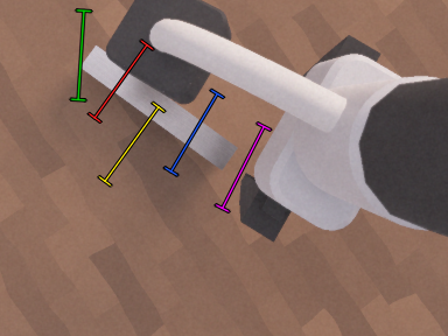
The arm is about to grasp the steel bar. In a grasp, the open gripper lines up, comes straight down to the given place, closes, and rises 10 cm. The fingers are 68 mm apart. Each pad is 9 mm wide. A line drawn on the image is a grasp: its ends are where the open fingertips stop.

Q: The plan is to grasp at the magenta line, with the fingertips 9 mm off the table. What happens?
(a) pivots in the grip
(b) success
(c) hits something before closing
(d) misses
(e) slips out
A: d
